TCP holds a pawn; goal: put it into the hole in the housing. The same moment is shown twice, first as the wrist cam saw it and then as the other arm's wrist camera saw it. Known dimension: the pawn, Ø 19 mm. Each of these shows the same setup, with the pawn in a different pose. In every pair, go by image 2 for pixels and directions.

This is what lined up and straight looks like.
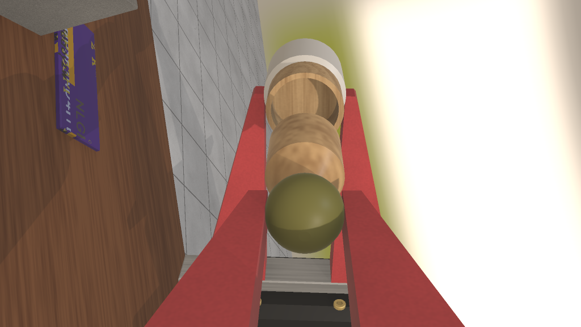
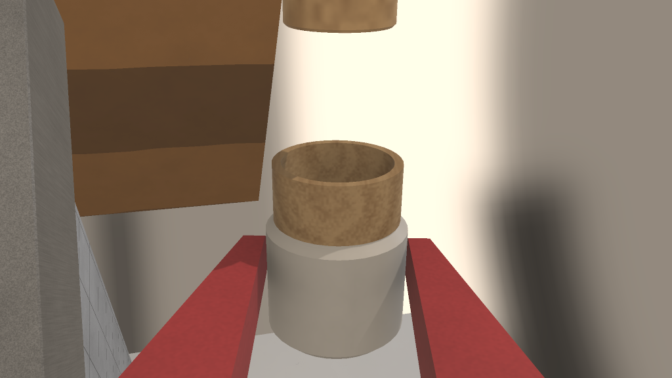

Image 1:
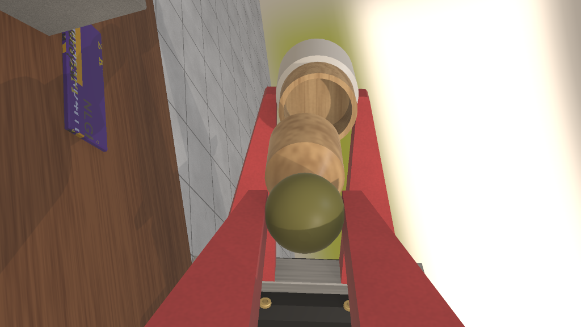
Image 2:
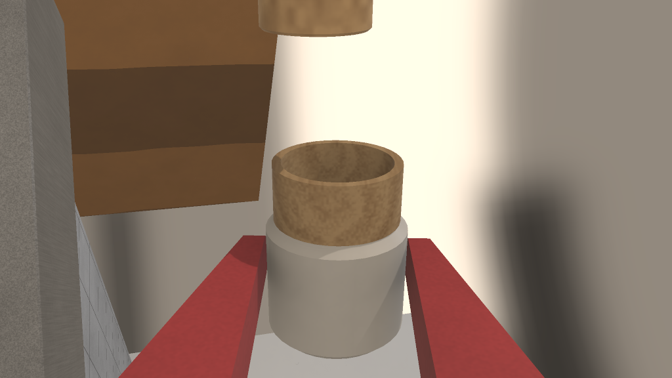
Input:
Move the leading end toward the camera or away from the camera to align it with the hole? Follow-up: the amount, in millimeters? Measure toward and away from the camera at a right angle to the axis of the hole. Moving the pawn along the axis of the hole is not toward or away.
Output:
Away, 0.1 mm

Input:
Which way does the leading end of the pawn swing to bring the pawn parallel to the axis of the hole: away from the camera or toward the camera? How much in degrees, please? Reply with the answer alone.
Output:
0.0°
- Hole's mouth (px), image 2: (337, 160)
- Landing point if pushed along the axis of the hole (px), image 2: (315, 160)

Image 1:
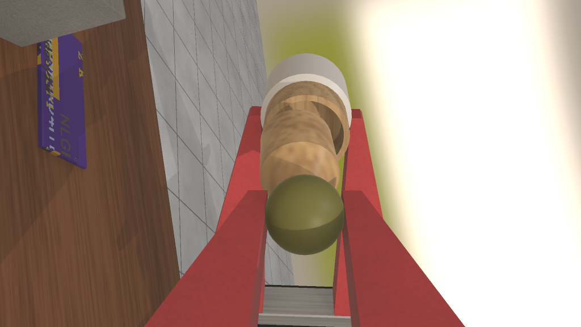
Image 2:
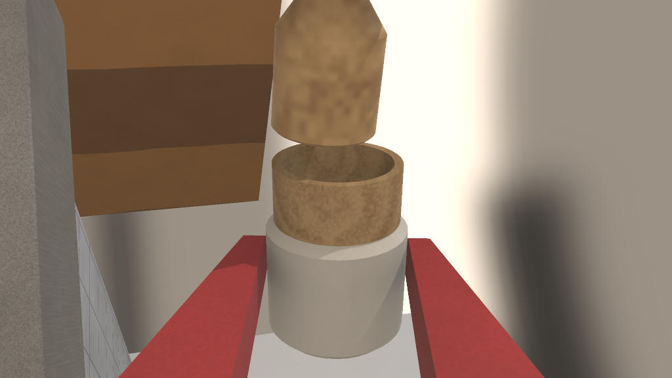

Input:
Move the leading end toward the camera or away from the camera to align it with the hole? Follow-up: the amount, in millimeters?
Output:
Toward, 1.2 mm

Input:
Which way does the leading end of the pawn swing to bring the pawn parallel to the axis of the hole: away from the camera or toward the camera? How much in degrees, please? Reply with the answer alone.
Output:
Toward, 2.8°
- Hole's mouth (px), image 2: (337, 160)
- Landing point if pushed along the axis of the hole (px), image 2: (323, 158)

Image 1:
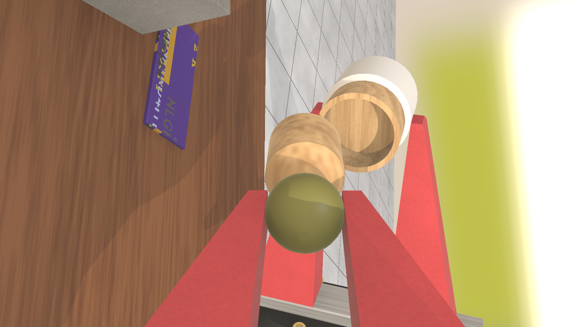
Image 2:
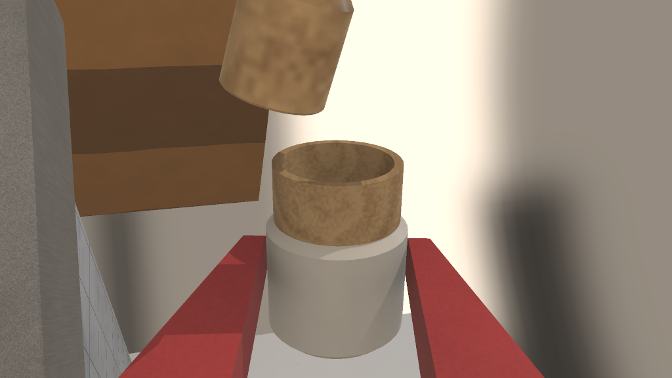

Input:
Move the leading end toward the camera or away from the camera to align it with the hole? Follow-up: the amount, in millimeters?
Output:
Toward, 0.6 mm

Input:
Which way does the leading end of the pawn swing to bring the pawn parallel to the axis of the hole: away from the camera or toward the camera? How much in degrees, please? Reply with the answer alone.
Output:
Toward, 1.9°
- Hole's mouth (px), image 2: (337, 160)
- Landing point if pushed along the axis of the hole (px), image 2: (274, 160)
